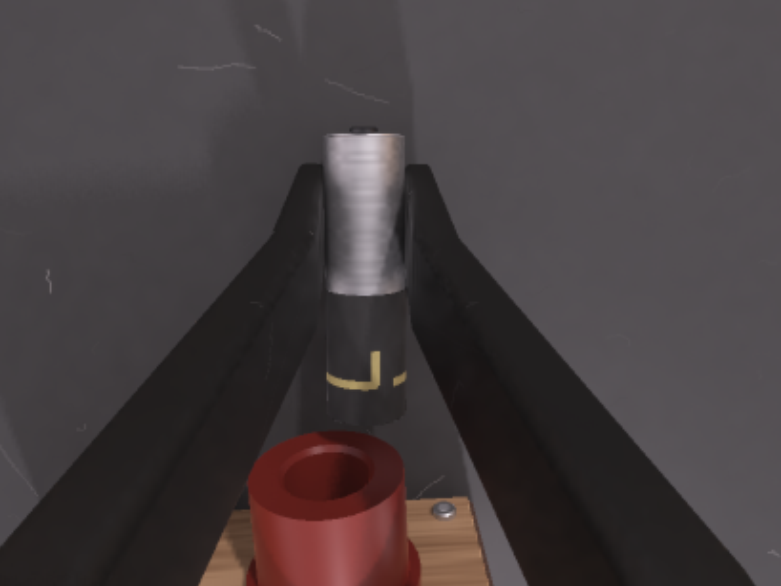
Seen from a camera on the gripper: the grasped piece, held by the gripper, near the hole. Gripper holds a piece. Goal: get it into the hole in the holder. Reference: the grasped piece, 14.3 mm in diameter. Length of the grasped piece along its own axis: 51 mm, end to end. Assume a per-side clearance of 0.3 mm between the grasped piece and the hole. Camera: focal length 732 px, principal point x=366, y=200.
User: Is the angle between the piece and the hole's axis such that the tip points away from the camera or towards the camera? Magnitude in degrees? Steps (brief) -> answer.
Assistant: If it were straight, the piece would be seen about 62° from end-on
It's seen about 69° from end-on
Its rear end leans 69 - 62 = 7° away from the camera, so its tip points towards the camera
Answer: towards, 7°
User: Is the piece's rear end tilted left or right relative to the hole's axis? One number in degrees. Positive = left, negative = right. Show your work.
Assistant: Tip at x=366, y=412
50 mm back along its center line: x=363, y=134
If it were straight, that would be at x=349, y=137
The difference has a component of 16.0 px right
At about 5.85 px/mm, that's 16.0 / 5.85 = 2.7 mm
Its rear end leans asin(2.7 / 50) = 3° that way, so its tip points left
Answer: -3
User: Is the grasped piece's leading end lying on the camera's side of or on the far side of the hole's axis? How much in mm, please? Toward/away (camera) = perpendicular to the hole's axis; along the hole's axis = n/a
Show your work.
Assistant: Tip at x=366, y=412, hole at x=326, y=471
Gap along the axis ≈ 5.9 mm
Pushed straight in, it lands at x=368, y=441
Its miss has a component of 25.3 px away from the camera
Scale that way ≈ 3.1 px/mm
Offset = 25.3 / 3.1 = 8.2 mm
Answer: far side, 8.2 mm
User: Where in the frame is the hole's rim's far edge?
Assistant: x=325, y=447
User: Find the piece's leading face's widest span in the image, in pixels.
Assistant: 79 px
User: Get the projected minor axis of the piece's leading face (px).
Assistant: 29 px
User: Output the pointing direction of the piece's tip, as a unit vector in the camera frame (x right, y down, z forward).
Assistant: [0.01, 1.00, 0.08]
